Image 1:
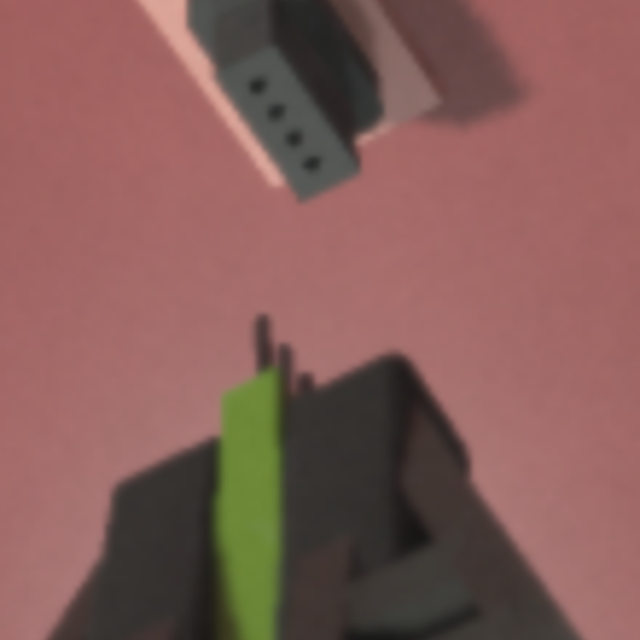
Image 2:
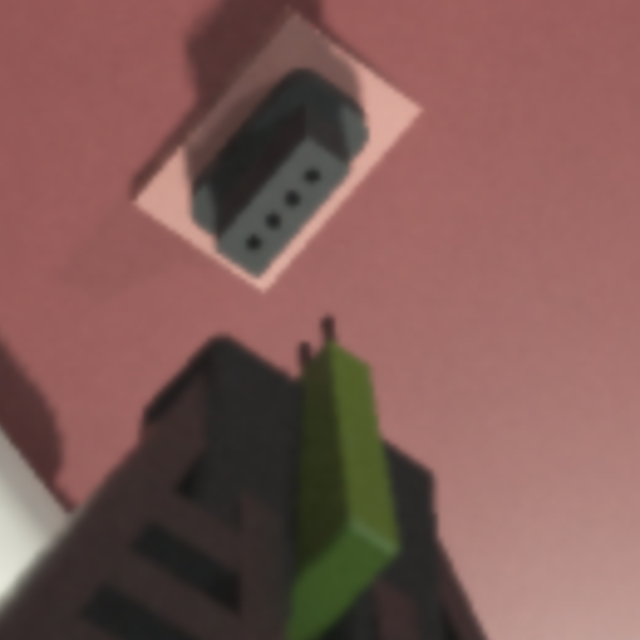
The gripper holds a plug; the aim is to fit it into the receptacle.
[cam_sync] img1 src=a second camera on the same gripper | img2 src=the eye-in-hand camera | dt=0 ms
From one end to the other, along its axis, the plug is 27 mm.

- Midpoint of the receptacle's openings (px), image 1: [287, 126]
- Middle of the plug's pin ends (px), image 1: [295, 364]
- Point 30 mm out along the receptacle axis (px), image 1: [298, 430]
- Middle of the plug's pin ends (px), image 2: [293, 361]
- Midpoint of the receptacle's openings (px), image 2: [282, 209]
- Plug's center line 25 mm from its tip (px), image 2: [310, 579]
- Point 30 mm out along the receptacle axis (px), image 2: [297, 400]
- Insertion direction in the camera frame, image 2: [-0.13, -0.26, 0.96]
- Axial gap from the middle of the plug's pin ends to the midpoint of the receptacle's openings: 24.6 mm
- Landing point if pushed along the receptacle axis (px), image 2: [281, 210]
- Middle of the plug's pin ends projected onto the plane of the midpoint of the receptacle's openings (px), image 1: [286, 124]
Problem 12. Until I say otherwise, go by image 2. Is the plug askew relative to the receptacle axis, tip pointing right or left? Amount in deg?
0 degrees
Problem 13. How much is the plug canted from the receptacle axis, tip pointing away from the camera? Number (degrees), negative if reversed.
0
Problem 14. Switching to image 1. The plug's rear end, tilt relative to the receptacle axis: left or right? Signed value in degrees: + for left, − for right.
0
